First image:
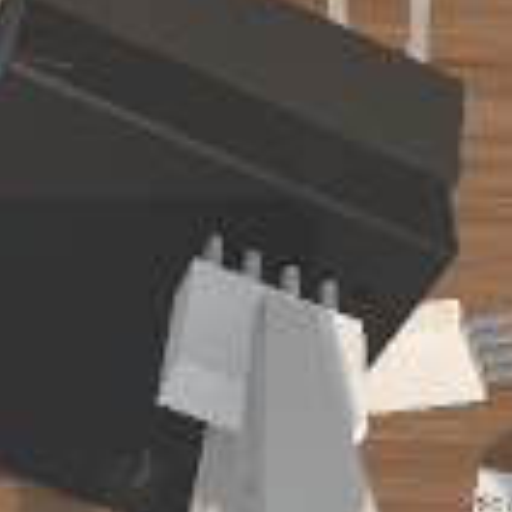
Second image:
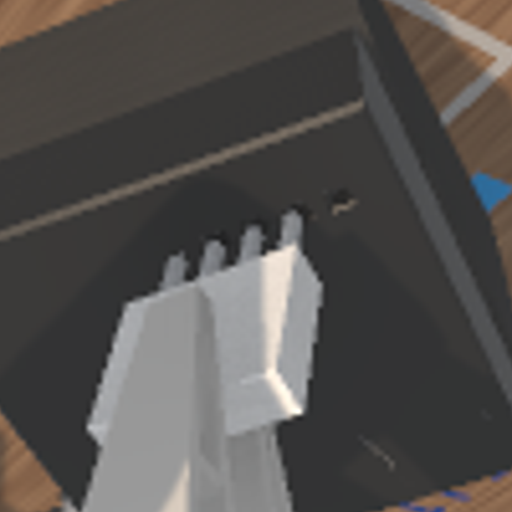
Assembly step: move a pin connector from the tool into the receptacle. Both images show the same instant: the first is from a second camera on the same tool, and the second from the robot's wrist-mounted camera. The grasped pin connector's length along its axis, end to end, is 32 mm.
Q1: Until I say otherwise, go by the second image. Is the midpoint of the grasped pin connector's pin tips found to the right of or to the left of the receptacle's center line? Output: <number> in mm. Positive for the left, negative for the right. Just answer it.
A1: 5.0
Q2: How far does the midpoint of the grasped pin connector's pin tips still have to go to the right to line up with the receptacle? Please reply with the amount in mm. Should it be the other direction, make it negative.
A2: 5.0
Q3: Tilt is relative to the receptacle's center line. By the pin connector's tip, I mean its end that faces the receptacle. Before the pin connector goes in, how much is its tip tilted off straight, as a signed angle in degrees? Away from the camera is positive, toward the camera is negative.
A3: +4.3°
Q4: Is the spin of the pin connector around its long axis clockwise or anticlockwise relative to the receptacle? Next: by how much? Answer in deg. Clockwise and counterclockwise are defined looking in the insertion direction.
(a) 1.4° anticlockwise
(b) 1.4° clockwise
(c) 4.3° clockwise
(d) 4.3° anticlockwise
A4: d
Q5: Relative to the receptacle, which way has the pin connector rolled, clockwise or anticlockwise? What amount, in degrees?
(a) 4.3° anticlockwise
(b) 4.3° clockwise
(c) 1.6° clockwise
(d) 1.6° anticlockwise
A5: a
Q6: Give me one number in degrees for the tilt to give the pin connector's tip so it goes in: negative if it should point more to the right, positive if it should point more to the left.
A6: +7.7°
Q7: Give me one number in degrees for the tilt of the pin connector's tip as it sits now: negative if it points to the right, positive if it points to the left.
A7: -7.7°
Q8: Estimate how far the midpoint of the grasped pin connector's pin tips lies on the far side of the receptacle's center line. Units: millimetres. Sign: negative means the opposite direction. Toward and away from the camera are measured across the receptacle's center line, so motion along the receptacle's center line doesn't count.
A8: 1.8
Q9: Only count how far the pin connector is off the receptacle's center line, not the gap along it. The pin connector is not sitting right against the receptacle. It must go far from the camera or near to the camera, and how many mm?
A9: Near to the camera, by 1.8 mm.
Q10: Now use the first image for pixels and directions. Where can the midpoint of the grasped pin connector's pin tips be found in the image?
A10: [272, 264]
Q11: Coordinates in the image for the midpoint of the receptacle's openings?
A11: [309, 275]
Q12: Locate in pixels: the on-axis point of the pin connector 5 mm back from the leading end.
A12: [270, 285]
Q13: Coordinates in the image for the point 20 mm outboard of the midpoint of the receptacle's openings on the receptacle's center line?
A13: [312, 386]
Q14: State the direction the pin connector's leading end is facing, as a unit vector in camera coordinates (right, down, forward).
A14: [0.04, -0.36, 0.93]
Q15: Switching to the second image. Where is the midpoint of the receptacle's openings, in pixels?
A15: [278, 221]
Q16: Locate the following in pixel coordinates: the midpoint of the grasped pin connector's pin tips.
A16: [235, 240]
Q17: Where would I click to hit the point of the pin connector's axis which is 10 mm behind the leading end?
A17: [223, 291]
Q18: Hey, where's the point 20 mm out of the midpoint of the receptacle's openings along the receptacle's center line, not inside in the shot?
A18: [283, 339]
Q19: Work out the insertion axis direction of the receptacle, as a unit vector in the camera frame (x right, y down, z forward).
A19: [0.01, -0.50, 0.86]
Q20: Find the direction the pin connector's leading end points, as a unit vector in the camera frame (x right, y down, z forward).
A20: [0.15, -0.44, 0.89]
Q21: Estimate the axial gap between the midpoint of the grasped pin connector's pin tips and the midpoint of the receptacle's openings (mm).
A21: 1.0
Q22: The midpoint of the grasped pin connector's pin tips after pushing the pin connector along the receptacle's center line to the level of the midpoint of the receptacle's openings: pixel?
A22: [235, 234]
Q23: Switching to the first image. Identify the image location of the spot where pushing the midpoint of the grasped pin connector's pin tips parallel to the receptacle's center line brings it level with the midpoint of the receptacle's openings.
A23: [272, 259]
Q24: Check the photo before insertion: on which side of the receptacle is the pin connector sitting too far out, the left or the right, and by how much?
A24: The left, 4.6 mm
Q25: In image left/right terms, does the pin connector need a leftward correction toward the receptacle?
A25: No
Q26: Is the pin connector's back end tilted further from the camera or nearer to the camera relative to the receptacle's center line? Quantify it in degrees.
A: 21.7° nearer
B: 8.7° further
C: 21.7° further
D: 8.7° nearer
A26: D
